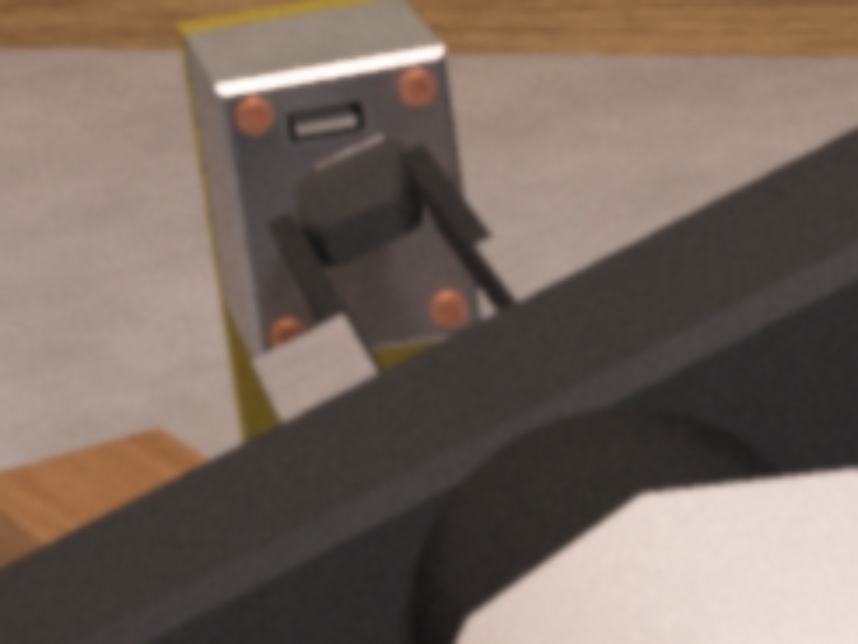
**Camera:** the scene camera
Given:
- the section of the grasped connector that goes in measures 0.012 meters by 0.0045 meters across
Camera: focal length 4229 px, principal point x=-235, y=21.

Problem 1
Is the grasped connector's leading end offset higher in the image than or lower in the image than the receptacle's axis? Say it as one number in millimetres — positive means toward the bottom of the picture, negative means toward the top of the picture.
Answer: 0.7
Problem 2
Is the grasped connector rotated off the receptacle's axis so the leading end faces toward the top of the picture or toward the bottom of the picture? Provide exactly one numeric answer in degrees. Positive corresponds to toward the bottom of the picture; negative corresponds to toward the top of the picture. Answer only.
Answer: -2
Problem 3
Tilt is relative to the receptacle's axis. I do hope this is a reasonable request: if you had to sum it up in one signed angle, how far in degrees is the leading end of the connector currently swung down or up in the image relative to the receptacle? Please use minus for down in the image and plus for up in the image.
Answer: +2°
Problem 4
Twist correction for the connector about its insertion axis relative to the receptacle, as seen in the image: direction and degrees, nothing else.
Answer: clockwise 18°
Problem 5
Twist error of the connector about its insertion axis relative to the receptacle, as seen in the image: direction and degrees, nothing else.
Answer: counterclockwise 18°
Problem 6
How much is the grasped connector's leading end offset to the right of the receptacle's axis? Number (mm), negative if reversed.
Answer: 0.7
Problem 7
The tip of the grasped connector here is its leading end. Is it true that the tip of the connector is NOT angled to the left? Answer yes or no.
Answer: yes
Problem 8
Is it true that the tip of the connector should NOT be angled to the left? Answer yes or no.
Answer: no
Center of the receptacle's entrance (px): x=326, y=121
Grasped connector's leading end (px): x=354, y=161
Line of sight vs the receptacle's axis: 17°
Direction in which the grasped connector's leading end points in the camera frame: [0.10, -0.25, 0.96]
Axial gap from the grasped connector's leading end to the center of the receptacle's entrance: 24.0 mm
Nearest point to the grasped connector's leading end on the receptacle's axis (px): x=350, y=157
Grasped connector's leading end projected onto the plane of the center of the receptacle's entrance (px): x=330, y=125
